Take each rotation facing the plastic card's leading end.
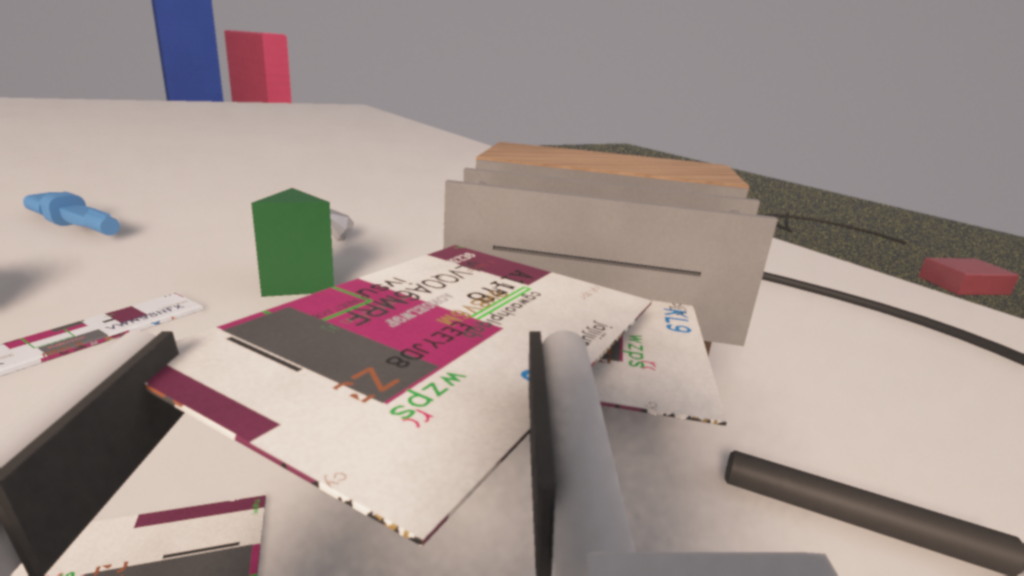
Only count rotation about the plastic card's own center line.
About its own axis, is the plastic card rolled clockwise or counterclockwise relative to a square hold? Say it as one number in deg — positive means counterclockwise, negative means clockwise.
+8
